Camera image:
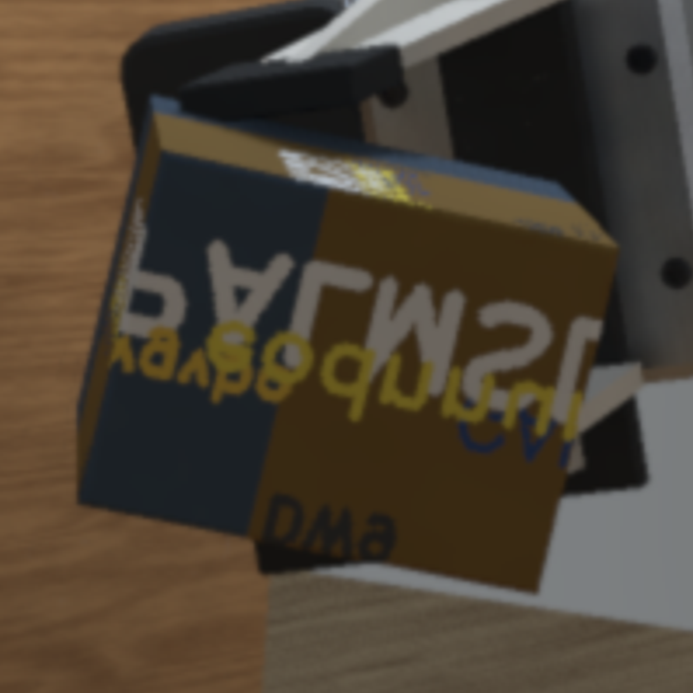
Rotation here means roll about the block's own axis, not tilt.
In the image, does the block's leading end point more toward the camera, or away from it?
toward

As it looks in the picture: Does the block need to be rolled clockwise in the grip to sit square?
no
